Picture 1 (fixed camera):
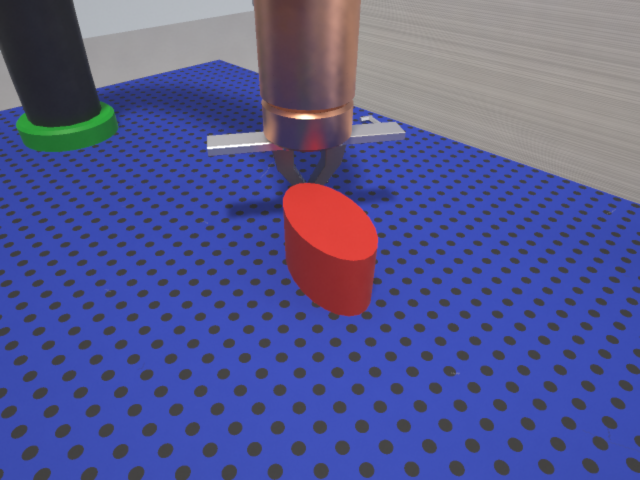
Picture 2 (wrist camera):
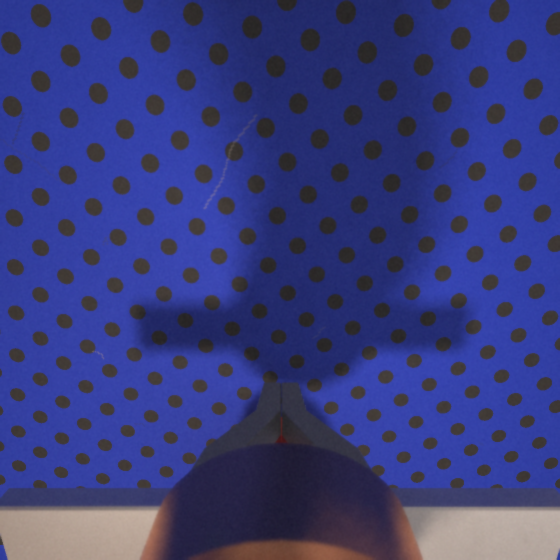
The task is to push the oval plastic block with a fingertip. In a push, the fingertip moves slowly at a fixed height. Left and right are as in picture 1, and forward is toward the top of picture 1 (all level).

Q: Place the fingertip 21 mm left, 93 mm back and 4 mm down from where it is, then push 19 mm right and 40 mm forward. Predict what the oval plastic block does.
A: It slides, and turns clockwise by about 15° (seen from above).
